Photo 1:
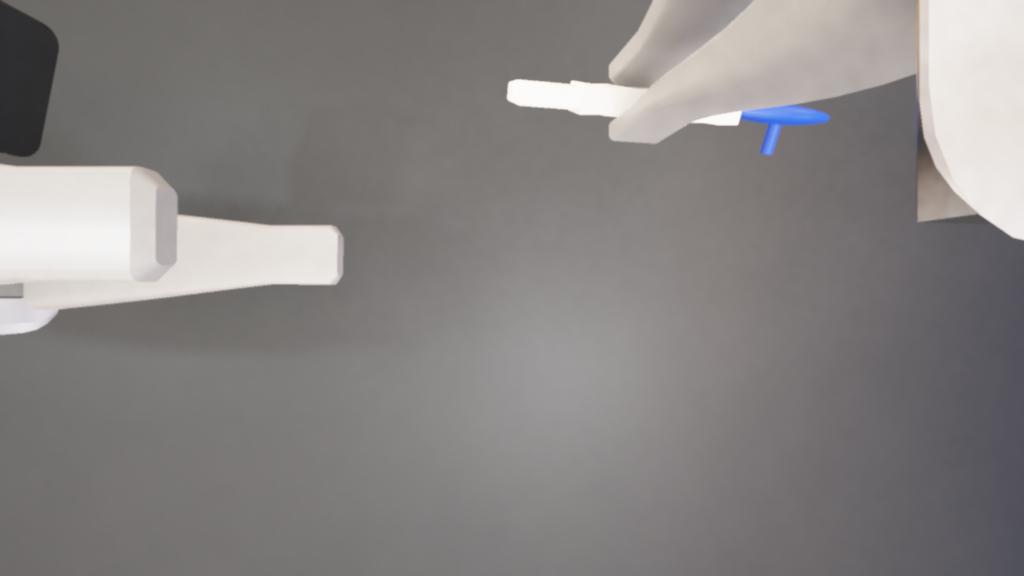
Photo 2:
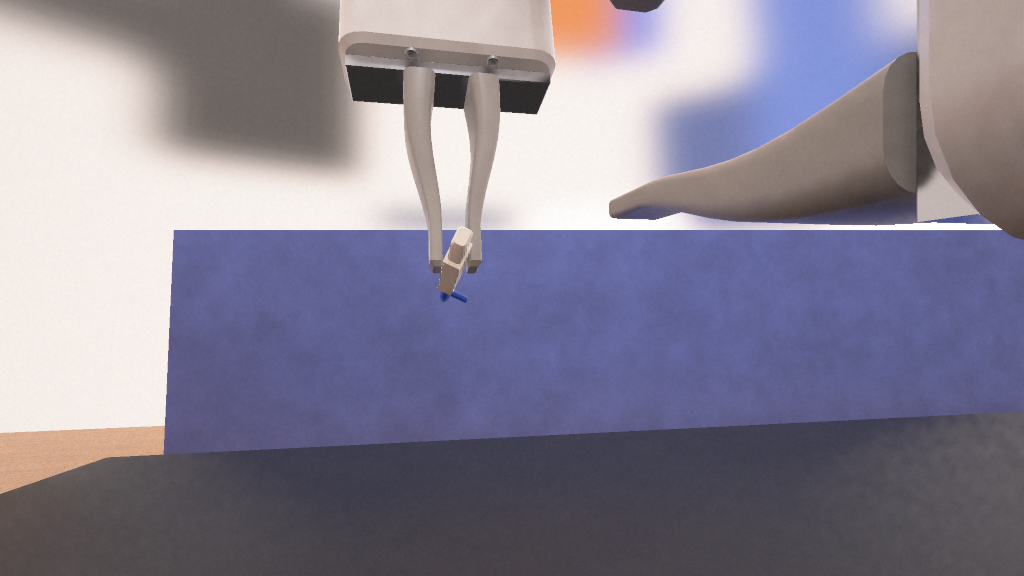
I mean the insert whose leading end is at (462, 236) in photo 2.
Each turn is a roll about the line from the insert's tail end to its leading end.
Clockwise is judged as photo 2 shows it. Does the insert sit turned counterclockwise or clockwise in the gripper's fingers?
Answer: Clockwise
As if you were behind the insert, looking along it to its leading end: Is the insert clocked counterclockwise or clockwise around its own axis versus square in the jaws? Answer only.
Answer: Counterclockwise
